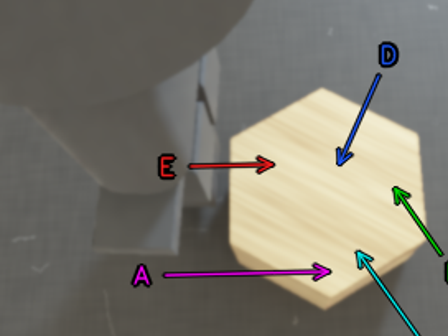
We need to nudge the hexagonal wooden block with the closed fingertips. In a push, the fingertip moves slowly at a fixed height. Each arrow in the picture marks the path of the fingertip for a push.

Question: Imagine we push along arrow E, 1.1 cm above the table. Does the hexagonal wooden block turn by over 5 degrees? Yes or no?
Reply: Yes

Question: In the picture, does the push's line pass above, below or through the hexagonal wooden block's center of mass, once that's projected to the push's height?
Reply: Above it
